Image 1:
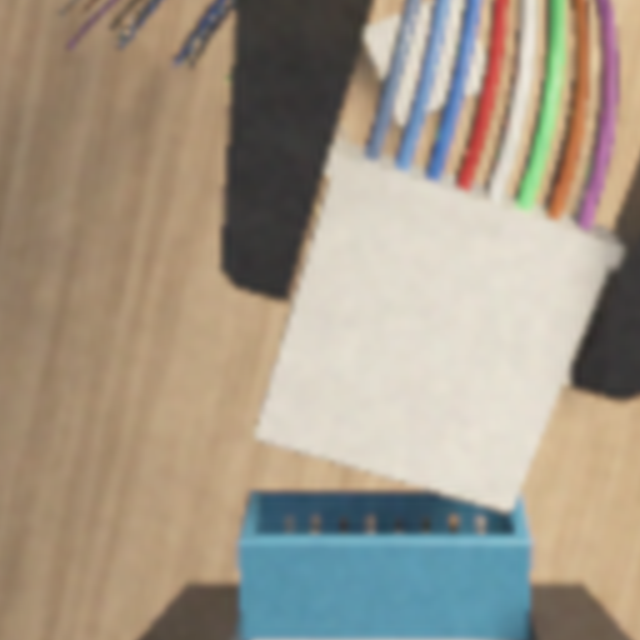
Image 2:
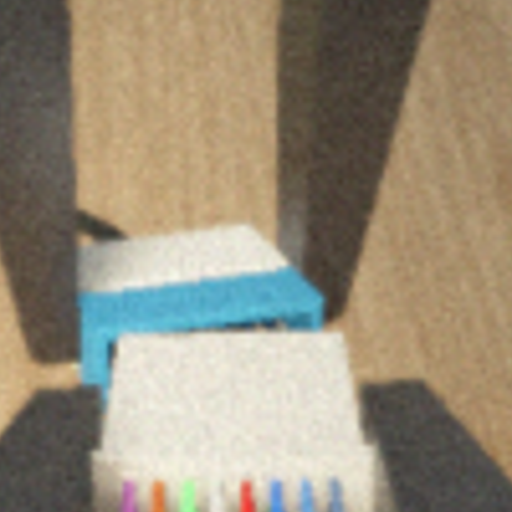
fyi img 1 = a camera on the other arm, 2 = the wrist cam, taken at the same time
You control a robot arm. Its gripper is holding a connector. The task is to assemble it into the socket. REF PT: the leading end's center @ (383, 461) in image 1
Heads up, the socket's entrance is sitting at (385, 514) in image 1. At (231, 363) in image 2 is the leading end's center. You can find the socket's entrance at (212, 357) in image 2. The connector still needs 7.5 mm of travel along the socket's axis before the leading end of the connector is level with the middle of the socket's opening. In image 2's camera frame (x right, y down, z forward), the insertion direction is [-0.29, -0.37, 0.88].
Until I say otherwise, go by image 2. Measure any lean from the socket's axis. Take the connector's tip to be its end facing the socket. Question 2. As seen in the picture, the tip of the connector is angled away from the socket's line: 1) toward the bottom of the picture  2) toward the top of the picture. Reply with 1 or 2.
2

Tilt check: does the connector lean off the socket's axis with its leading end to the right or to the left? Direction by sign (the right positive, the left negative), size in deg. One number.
18

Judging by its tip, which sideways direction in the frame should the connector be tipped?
Left

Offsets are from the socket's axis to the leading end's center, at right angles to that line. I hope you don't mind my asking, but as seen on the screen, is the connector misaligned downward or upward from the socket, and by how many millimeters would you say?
Upward, 2.6 mm

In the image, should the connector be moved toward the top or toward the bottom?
Bottom
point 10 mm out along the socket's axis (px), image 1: (385, 429)
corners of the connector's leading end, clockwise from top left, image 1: (260, 410), (501, 480), (509, 514), (253, 440)
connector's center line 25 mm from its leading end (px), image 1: (462, 232)
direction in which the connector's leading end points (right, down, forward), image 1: [-0.30, 0.87, 0.39]
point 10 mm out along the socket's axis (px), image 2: (236, 390)
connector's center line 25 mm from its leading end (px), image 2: (232, 474)
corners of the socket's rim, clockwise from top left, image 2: (107, 340), (312, 311), (311, 373), (110, 404)
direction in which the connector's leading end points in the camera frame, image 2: [0.02, -0.43, 0.90]
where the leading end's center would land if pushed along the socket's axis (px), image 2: (213, 339)
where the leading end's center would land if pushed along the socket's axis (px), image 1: (383, 525)

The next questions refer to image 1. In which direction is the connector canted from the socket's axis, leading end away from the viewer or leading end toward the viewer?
toward

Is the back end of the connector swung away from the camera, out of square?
Yes
